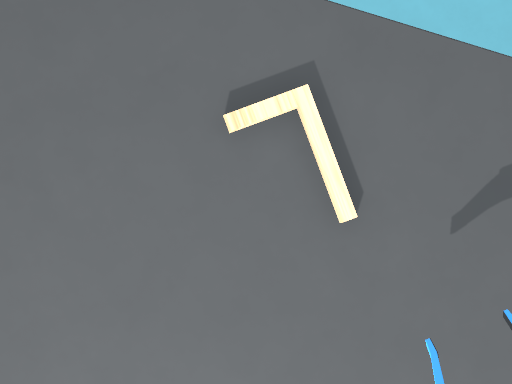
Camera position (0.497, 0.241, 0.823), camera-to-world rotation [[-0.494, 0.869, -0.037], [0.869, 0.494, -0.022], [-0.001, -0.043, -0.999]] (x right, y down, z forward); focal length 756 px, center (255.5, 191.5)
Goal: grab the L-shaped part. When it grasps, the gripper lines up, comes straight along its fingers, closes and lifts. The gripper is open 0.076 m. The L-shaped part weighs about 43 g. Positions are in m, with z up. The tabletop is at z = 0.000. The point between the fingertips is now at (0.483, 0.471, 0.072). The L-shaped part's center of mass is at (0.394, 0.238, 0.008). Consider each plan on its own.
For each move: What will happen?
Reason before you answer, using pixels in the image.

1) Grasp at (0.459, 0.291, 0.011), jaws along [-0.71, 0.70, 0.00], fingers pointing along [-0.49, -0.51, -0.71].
Open fingertips: (281, 226) and (349, 206)
Their height above the table: 0.011 m
Way in: a finger hits the L-shaped part at (356, 217).
Answer: A finger hits the L-shaped part on the way in.

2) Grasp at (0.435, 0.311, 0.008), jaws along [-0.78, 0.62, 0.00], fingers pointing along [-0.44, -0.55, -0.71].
Open fingertips: (309, 219) and (374, 193)
Their height above the table: 0.008 m
Way in: clear.
The fingers overlap it by 0.017 m from their tips.
Width at the pads: 0.018 m
Once gripped, the pads press on it head-on.
Weight: about 43 g
Center of mass: (302, 139)
The pads can hold that.
Answer: It's held firmly, and lifts cleanly.
